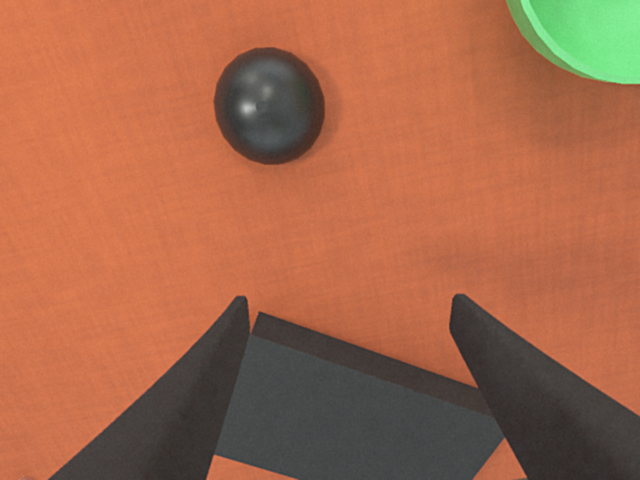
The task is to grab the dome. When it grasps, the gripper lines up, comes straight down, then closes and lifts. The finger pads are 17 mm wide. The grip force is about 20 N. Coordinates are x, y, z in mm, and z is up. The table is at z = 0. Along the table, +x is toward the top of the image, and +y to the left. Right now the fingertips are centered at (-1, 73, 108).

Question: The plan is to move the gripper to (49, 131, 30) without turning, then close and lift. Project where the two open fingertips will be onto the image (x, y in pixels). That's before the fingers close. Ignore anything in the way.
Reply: (167, 161) and (306, 159)

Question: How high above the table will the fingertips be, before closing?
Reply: 30 mm

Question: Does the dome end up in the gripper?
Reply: No
